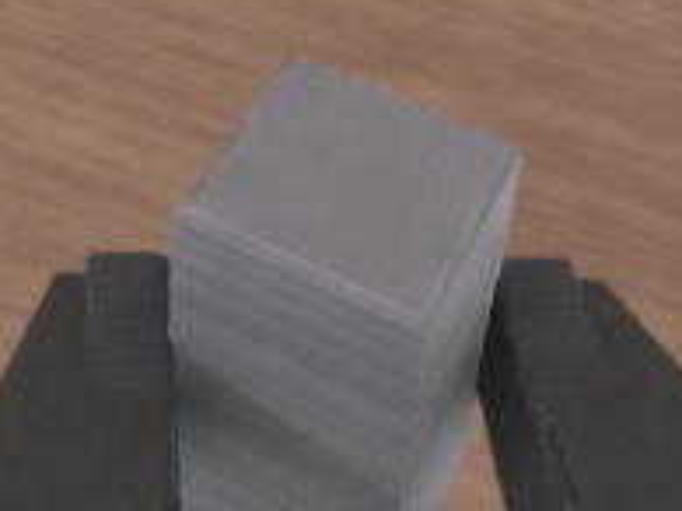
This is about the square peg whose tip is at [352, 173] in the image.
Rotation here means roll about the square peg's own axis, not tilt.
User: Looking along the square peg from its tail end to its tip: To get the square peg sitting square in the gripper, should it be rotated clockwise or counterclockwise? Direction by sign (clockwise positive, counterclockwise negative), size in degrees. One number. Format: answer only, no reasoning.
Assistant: 31
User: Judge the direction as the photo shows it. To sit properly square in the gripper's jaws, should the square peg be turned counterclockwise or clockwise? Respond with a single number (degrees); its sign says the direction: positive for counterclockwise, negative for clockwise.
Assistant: 31
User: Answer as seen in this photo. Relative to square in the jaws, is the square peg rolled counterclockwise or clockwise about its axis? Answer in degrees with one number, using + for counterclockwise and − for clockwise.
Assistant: -31
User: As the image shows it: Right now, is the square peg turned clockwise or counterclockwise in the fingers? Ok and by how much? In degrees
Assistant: 31 degrees clockwise
